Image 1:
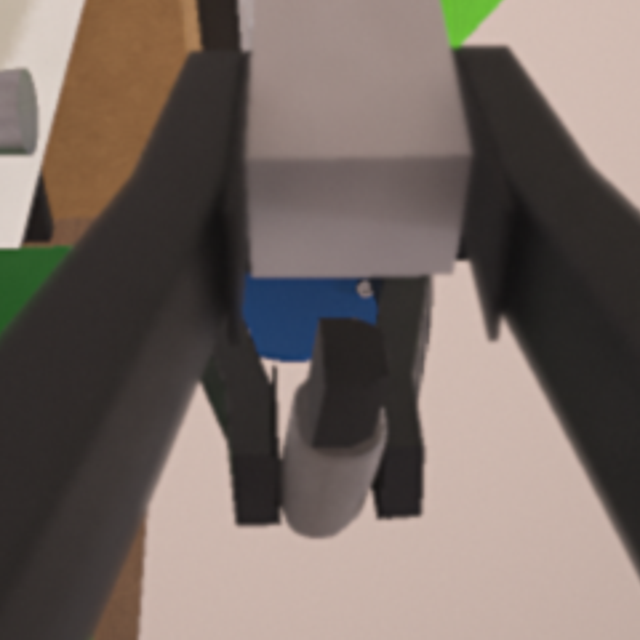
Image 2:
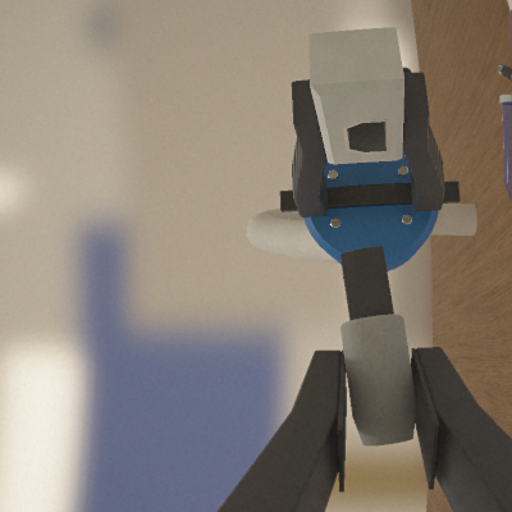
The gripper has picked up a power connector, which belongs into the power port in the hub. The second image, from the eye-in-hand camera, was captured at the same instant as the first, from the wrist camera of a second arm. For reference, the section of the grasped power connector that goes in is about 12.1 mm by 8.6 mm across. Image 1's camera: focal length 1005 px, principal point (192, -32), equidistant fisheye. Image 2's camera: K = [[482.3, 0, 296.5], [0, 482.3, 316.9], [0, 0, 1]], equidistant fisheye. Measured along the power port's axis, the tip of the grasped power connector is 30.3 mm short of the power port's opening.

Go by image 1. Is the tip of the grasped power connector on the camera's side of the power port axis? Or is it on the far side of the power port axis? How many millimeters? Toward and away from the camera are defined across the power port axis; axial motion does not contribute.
far side, 1.2 mm

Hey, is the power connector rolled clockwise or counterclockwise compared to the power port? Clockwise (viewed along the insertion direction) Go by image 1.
clockwise

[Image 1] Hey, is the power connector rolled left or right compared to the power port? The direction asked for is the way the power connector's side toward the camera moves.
right

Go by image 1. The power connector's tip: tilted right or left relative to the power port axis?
right

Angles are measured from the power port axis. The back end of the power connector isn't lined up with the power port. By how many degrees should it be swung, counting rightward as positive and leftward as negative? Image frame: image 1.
+6°

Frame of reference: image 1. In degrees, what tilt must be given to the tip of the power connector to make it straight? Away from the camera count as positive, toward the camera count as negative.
-6°

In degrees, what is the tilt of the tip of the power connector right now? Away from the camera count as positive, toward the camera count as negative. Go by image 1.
+6°

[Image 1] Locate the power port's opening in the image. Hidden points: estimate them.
(338, 194)

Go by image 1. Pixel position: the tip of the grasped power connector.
(355, 350)

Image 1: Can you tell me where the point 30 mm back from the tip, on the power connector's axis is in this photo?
(323, 476)

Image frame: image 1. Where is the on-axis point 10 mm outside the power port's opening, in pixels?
(336, 255)

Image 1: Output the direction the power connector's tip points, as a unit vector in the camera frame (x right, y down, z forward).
[0.05, -0.88, -0.47]

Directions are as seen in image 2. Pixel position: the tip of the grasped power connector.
(360, 256)

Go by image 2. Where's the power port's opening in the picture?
(367, 137)

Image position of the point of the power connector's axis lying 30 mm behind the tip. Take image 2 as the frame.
(382, 400)

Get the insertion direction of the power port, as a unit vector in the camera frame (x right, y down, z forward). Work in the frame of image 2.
[0.00, -0.97, 0.23]

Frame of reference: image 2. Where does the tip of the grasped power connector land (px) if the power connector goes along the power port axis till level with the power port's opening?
(354, 136)

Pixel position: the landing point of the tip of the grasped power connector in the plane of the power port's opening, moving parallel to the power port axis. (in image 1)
(366, 187)

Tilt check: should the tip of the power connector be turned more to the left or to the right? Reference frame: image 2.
right
